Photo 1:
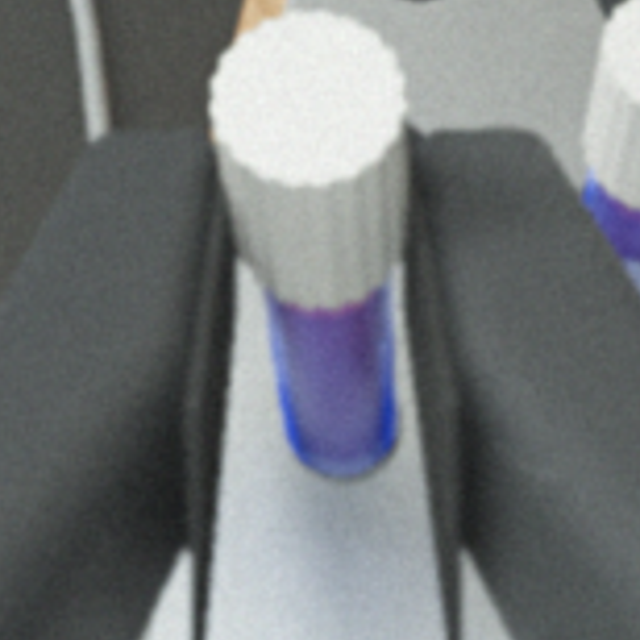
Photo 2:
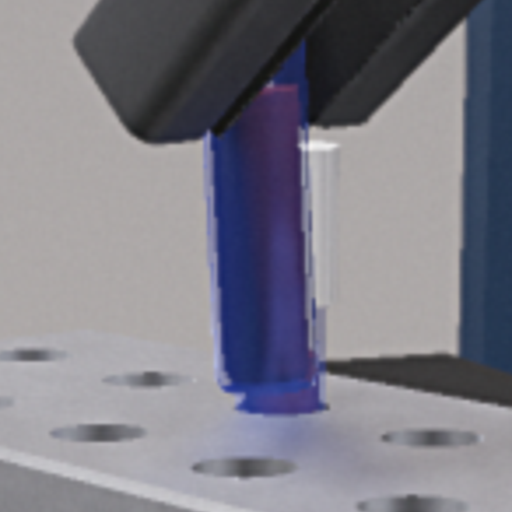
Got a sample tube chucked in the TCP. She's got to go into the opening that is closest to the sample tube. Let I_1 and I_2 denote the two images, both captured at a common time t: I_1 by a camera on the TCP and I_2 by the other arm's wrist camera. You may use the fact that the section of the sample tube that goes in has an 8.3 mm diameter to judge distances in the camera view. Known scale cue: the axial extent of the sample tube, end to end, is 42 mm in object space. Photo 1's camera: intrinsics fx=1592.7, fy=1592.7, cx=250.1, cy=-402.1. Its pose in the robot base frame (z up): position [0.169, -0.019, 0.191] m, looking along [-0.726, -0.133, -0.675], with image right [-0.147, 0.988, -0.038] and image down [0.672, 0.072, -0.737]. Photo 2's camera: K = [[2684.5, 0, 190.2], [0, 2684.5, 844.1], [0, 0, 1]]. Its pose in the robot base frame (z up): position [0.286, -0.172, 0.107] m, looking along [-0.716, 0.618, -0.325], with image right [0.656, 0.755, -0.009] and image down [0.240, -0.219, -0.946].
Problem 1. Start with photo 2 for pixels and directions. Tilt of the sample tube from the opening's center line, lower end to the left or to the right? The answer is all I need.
right
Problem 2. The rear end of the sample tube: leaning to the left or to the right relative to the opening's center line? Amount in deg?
3° left
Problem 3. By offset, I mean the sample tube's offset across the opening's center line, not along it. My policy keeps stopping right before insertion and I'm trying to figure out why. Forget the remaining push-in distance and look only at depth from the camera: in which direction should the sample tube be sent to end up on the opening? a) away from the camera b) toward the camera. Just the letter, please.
a
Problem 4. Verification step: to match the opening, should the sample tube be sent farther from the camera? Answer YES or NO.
YES
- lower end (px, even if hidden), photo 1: (340, 419)
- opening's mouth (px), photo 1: (343, 419)
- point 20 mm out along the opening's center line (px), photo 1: (343, 302)
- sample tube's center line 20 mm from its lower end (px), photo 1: (327, 286)
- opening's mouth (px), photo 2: (245, 467)
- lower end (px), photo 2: (266, 386)
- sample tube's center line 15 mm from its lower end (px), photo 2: (258, 198)
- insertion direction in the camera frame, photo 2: [0.01, 0.95, 0.32]
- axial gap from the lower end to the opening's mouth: 7 mm
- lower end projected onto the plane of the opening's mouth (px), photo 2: (266, 471)
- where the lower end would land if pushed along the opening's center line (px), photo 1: (340, 455)
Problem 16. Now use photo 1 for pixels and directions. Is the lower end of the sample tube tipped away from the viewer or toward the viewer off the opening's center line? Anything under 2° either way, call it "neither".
neither
